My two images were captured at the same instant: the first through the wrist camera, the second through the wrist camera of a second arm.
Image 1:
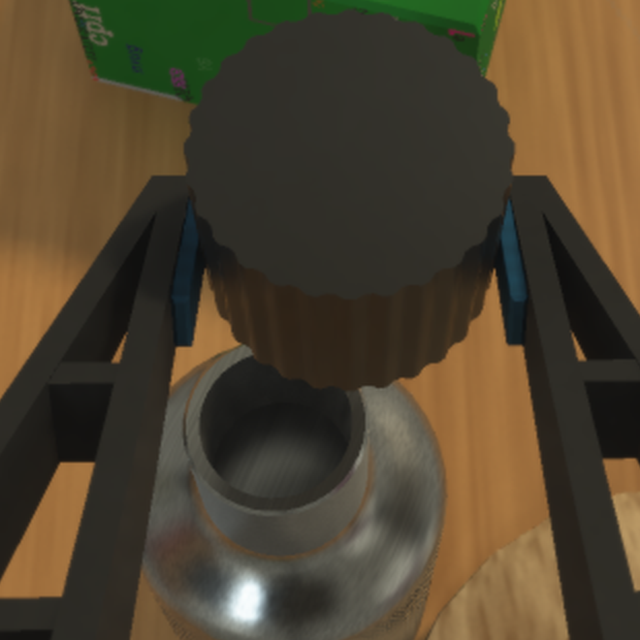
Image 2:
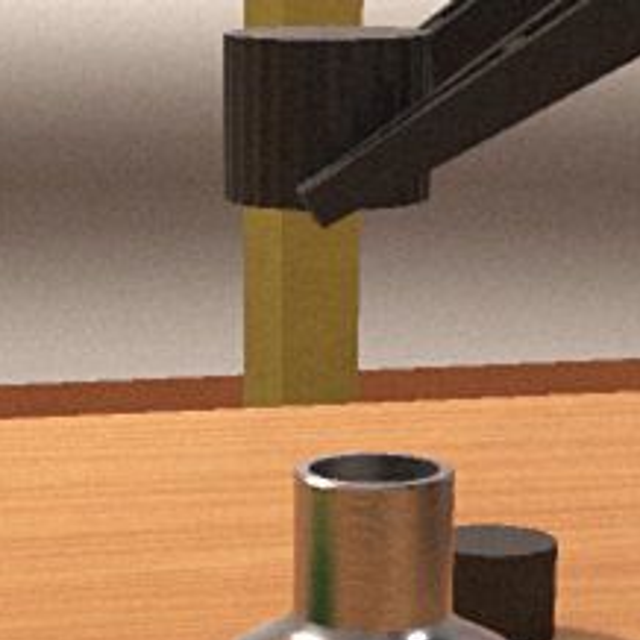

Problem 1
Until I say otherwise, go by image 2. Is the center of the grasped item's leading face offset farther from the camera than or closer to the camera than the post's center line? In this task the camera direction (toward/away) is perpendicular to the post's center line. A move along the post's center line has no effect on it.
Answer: farther
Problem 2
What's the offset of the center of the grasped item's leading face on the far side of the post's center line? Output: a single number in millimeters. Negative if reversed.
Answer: 6
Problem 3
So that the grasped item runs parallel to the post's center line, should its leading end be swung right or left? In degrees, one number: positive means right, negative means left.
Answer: 0
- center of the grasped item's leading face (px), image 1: (350, 255)
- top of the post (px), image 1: (275, 422)
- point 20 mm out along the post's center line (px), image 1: (264, 342)
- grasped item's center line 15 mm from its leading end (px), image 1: (350, 160)
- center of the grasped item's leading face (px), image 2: (326, 197)
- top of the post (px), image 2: (374, 468)
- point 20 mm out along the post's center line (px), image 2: (377, 279)
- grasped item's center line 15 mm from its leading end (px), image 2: (328, 50)
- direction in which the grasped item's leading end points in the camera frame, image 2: [0.01, 0.95, 0.31]
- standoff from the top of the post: 28 mm
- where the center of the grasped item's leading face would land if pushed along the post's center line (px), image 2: (324, 456)
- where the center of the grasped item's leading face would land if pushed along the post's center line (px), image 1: (350, 380)
